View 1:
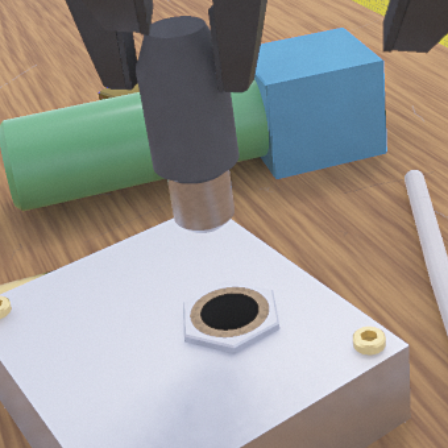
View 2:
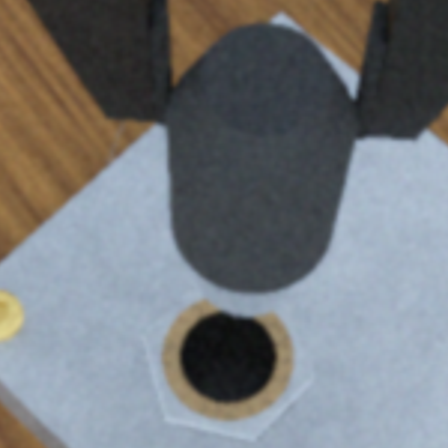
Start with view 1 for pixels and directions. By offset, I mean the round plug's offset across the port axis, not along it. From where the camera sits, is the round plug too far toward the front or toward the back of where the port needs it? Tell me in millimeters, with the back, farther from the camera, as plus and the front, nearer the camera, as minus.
-1.4 mm

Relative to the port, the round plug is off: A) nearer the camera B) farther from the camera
A

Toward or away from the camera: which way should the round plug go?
Away from the camera

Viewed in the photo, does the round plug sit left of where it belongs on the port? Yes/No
Yes
